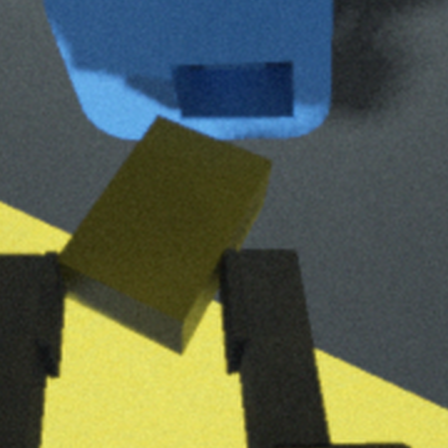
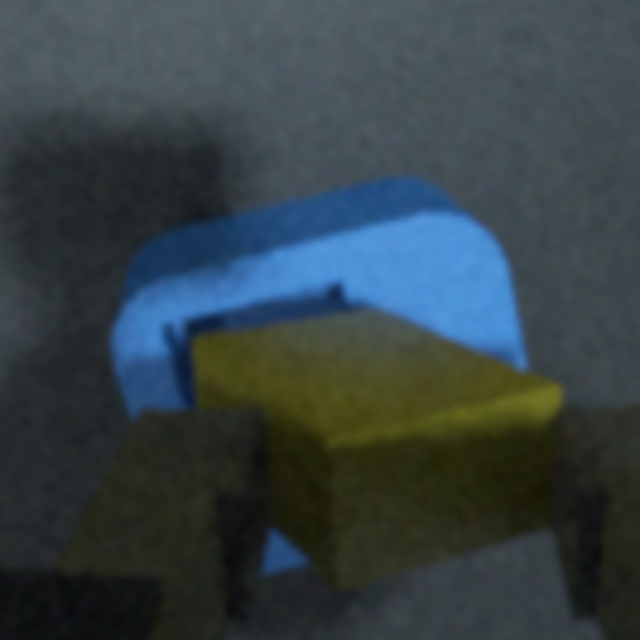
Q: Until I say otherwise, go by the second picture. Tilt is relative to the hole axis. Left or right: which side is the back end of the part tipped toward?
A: Right

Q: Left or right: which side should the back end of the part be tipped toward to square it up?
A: Left

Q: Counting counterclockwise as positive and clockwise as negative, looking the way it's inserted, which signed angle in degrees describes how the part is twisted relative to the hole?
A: -11°

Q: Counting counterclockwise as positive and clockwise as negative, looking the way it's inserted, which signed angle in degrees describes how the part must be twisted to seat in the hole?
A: 11°

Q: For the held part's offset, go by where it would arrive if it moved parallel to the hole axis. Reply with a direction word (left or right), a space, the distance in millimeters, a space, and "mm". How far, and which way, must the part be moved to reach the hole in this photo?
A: left 3 mm

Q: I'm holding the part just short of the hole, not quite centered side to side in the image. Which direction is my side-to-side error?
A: Rightward.

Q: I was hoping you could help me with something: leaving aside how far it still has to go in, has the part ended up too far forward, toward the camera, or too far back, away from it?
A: forward

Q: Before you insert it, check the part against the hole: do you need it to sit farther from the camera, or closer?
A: Farther

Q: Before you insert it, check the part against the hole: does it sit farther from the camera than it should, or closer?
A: Closer
